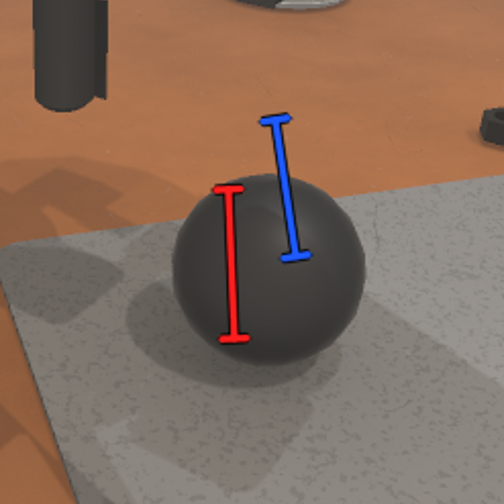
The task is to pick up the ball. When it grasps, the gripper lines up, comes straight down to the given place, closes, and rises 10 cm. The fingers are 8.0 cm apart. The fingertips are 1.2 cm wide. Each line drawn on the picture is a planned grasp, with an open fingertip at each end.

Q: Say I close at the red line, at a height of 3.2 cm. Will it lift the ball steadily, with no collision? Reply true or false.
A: true
